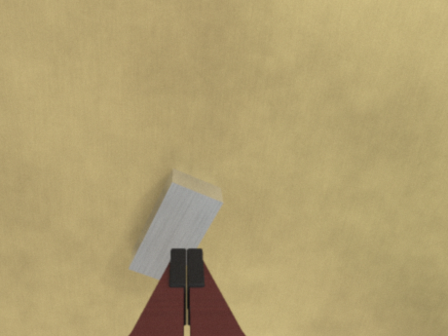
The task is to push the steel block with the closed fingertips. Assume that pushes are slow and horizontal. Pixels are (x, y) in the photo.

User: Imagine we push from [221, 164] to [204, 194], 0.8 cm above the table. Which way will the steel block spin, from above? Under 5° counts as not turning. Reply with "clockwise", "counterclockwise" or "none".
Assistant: none
